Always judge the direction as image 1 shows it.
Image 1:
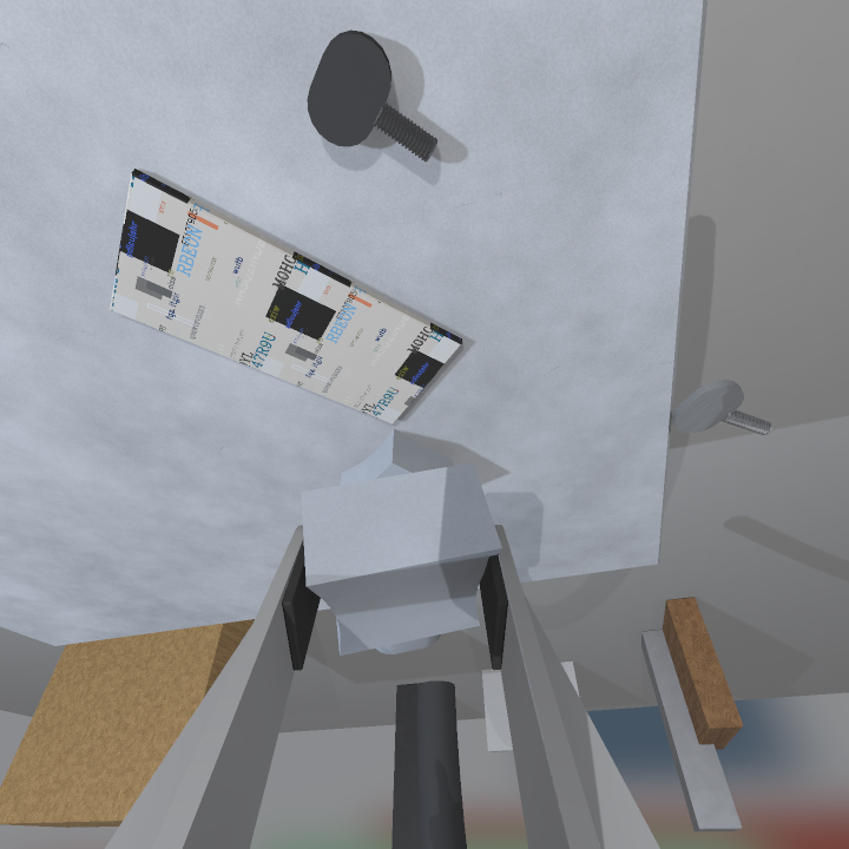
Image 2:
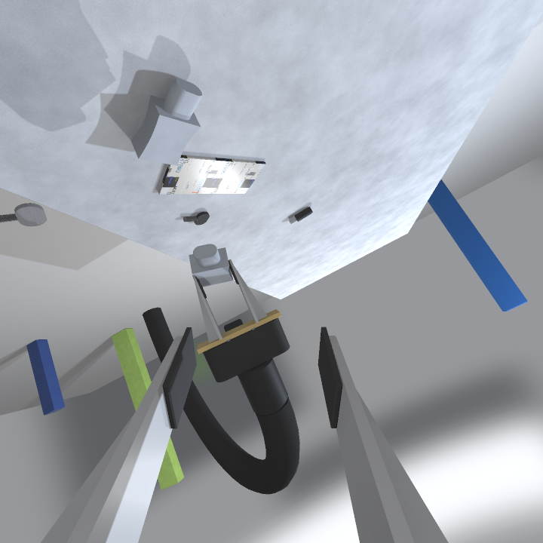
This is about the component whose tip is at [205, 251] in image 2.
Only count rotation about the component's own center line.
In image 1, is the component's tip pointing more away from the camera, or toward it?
Away
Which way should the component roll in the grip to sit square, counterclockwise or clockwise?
Clockwise
